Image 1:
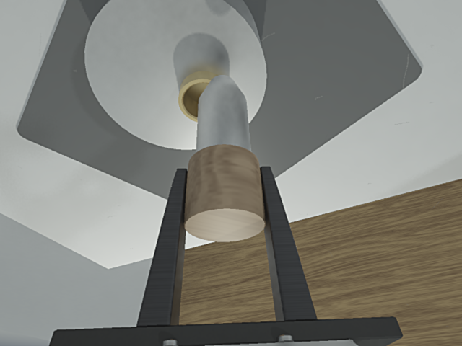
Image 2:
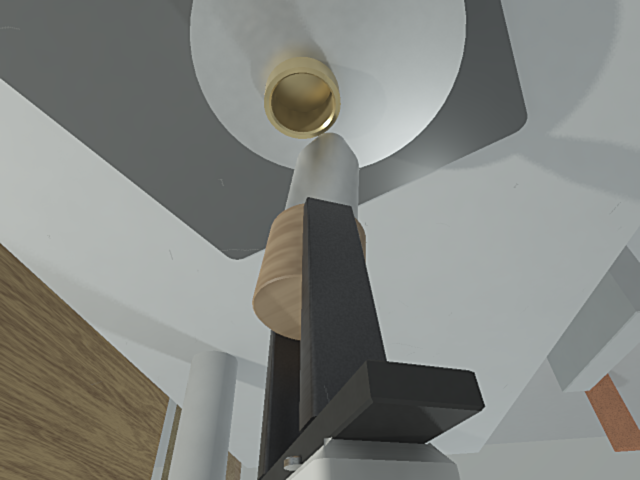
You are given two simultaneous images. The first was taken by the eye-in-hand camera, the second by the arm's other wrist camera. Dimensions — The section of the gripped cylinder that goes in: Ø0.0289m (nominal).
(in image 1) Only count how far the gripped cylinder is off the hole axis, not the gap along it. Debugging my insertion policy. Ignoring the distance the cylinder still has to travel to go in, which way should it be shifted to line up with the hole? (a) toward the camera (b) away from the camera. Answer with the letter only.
b
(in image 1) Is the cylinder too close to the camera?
Yes.
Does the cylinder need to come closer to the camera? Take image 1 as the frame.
No.
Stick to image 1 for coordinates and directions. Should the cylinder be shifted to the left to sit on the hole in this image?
Yes
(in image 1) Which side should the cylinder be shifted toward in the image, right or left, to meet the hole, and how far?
Left, 11.8 mm
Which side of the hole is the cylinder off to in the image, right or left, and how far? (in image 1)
Right, 11.8 mm
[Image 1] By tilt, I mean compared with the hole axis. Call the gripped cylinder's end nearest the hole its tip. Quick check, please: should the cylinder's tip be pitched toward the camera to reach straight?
No
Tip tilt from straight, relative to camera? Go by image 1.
7° toward the camera.
